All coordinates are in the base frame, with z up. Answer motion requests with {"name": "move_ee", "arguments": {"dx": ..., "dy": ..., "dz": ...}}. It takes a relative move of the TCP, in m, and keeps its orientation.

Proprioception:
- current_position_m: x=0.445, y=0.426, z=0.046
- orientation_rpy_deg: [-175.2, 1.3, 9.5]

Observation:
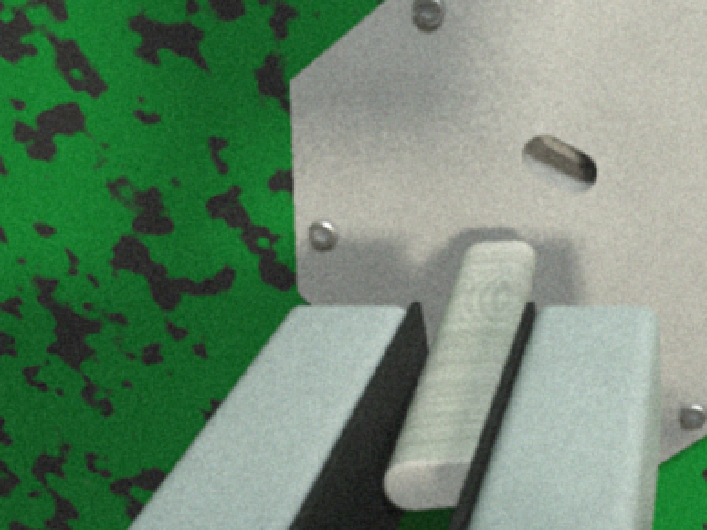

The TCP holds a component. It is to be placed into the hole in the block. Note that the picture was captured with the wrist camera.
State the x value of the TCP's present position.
0.445

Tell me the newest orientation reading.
[-175.2, 1.3, 9.5]

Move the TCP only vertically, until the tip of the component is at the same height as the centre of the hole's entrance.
{"name": "move_ee", "arguments": {"dx": 0.000, "dy": 0.000, "dz": -0.009}}

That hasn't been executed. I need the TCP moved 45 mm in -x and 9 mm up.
{"name": "move_ee", "arguments": {"dx": -0.045, "dy": 0.000, "dz": 0.009}}
